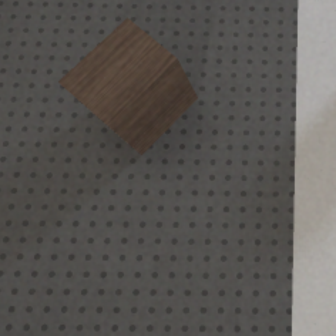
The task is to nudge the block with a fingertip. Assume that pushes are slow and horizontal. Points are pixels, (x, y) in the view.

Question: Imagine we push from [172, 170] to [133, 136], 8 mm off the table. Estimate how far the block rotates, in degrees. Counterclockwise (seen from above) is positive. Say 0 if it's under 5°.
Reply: -17
